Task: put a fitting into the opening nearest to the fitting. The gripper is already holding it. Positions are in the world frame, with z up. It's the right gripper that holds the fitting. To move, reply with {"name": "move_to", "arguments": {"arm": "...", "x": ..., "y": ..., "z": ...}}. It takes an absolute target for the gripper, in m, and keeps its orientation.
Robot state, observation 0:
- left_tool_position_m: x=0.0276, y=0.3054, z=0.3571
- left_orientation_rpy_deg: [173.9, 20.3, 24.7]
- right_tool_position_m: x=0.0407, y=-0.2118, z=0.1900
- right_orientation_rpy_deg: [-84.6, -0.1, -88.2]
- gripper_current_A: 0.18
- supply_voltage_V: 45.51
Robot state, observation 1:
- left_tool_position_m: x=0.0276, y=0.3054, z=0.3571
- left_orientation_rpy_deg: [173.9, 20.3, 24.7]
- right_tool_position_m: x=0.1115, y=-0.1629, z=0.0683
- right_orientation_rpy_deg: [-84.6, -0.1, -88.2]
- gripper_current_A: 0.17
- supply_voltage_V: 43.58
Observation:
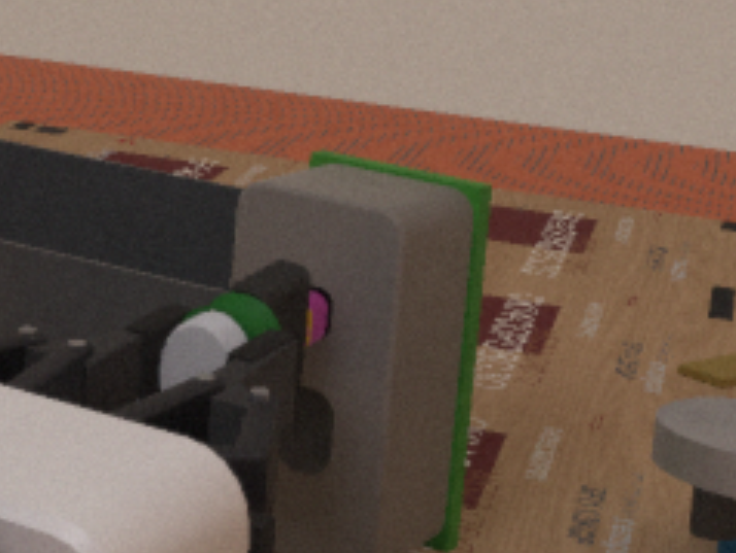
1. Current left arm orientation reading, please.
[173.9, 20.3, 24.7]
